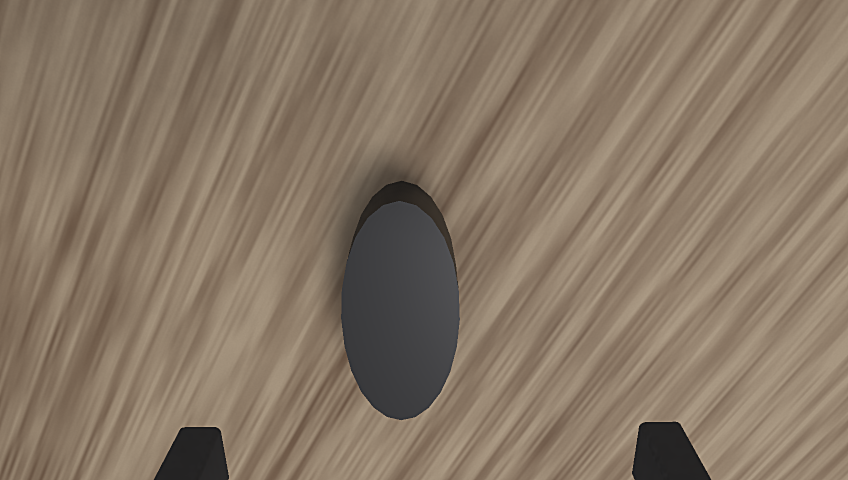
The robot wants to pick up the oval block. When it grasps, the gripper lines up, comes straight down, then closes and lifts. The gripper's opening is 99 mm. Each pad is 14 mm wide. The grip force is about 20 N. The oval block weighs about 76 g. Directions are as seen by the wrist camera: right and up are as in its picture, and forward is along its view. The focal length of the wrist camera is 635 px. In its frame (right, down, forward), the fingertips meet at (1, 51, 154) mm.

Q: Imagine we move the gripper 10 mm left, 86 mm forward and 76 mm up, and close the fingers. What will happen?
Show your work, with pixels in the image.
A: Open fingertips: (270, 175) and (532, 171)
Their height above the table: 11 mm
Way in: clear.
The fingers overlap it by 13 mm from their tips.
They meet a corner or a slope.
That's too steep for friction to hold.
Answer: It slips out as the fingers close.
